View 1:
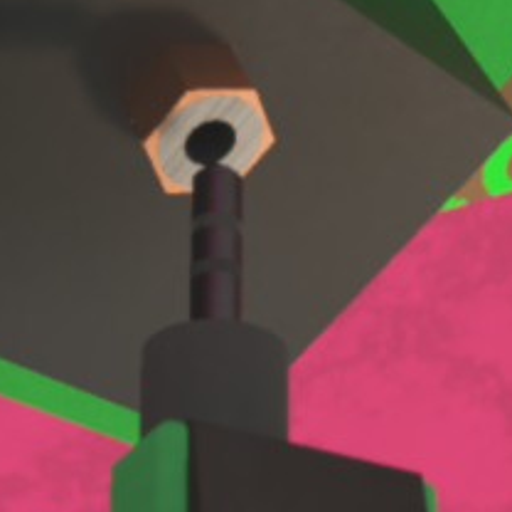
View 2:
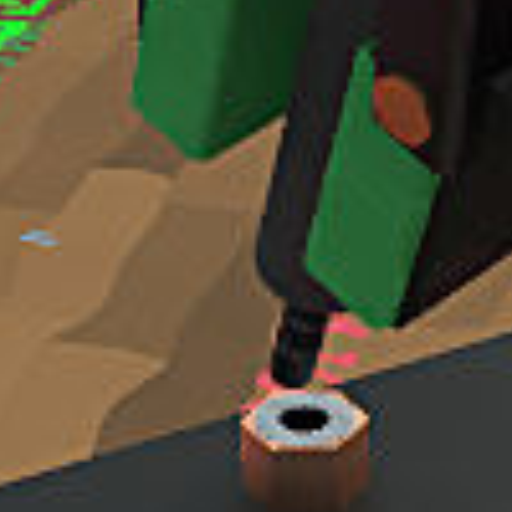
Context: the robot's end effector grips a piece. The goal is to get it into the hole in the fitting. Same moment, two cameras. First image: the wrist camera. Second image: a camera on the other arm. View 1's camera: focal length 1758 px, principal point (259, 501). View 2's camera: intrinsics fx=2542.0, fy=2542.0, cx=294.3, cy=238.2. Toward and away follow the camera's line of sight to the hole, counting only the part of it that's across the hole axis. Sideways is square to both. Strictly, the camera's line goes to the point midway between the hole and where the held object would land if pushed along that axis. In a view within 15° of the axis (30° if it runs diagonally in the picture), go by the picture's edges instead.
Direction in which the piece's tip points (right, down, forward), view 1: [0.00, -0.92, 0.39]
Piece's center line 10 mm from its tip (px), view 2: (311, 294)
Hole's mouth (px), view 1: (210, 142)
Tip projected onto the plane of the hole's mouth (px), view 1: (197, 136)
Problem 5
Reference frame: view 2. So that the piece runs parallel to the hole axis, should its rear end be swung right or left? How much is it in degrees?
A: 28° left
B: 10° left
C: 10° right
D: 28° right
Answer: B
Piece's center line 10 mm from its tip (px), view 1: (215, 301)
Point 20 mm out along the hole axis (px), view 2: (298, 185)
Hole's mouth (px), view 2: (304, 419)
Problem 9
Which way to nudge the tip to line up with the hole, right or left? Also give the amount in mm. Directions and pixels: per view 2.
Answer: 1.0 mm right
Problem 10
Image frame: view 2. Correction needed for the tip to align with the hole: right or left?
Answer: Right
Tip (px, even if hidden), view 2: (289, 374)
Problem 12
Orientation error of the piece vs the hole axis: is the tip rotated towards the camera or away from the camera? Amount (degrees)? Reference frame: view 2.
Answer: 24° away
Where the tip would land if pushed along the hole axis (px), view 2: (291, 423)
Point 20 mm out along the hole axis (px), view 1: (308, 328)
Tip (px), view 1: (217, 173)
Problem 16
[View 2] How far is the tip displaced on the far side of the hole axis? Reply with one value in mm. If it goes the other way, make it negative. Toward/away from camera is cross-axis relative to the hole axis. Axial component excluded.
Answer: -0.6
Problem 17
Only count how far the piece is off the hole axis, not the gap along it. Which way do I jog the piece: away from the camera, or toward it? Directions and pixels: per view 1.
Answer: away
